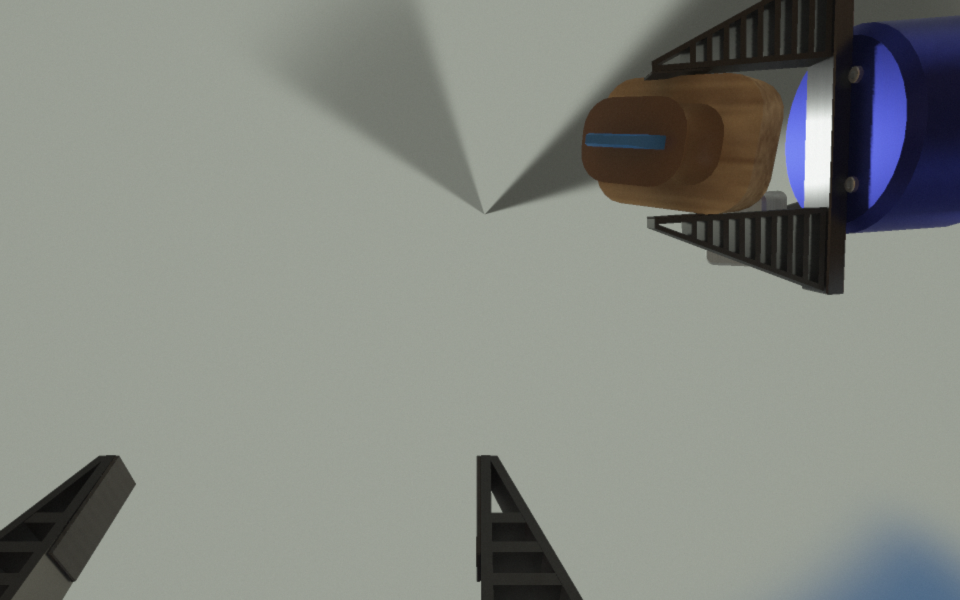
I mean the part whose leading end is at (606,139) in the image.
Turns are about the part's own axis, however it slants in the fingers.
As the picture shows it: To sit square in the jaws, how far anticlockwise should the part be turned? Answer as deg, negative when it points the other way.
+10
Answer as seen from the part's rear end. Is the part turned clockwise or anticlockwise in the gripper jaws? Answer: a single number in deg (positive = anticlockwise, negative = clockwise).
+10
